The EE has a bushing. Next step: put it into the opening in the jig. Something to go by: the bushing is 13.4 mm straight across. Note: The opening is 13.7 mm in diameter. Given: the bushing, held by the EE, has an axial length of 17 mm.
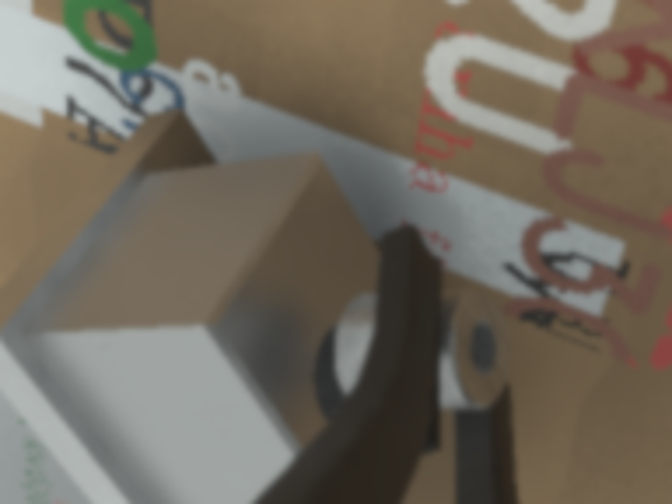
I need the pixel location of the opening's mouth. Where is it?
(347,375)
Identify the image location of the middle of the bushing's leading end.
(368,350)
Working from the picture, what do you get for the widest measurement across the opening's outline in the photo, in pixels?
111
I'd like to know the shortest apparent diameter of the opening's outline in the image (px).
64
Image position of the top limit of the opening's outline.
(347,320)
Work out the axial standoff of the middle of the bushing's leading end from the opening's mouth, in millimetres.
7.4
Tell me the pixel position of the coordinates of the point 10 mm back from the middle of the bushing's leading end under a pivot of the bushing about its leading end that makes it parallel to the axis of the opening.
(435,348)
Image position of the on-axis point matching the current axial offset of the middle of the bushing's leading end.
(393,374)
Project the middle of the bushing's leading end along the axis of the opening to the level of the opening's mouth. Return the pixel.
(321,351)
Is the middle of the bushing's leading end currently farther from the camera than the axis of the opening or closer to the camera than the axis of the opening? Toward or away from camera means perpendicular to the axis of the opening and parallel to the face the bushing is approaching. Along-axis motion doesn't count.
closer
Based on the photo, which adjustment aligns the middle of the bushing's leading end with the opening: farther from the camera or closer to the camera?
farther
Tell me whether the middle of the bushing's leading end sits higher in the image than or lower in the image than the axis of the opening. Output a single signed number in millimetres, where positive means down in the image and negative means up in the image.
-2.9
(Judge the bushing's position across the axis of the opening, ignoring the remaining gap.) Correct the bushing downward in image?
Yes
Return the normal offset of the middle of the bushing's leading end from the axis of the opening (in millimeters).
6.1
